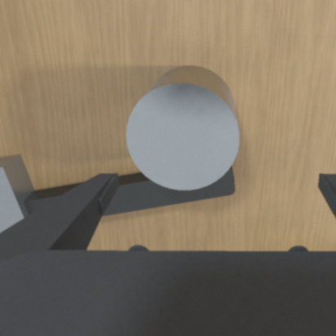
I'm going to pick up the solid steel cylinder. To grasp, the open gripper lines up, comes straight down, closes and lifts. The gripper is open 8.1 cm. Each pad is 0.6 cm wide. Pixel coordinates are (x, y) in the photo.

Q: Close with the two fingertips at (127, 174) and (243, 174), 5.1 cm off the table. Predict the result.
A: It slips out as the fingers close.
